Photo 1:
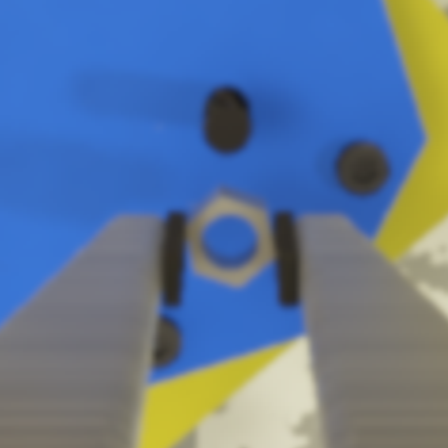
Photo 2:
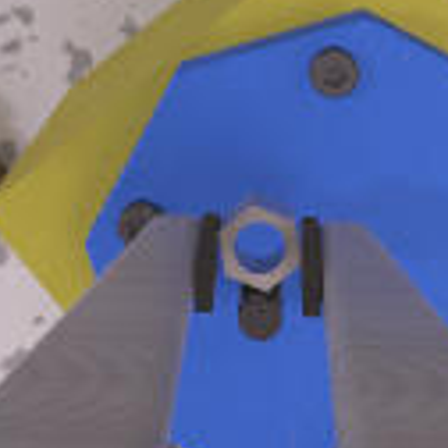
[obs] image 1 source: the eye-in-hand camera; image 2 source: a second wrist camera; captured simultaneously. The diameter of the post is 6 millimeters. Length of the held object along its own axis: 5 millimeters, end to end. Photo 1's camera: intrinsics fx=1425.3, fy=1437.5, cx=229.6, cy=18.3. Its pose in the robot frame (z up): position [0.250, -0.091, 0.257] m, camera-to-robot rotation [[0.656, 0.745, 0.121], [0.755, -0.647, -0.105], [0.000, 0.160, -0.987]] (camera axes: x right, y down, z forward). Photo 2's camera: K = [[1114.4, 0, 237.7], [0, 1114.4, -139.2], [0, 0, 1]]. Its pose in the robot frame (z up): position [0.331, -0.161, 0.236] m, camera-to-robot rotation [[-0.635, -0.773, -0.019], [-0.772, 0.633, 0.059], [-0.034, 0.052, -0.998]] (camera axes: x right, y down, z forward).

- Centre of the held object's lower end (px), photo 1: (230, 228)
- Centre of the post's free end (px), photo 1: (227, 131)
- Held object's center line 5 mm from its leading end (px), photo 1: (230, 242)
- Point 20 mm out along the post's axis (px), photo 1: (226, 177)
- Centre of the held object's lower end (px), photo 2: (260, 232)
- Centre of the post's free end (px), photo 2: (260, 320)
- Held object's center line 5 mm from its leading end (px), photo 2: (259, 247)
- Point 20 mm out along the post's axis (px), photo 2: (257, 403)
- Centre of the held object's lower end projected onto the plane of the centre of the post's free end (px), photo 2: (260, 232)
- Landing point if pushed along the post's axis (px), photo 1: (230, 228)

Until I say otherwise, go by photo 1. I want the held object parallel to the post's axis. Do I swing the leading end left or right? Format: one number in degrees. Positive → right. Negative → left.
0

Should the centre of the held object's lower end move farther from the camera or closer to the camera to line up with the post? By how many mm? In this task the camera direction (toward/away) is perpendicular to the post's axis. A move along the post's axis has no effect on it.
Closer, 11.7 mm

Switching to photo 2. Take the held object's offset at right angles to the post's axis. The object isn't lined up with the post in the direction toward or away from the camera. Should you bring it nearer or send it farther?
Farther

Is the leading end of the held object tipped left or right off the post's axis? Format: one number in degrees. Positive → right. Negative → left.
0
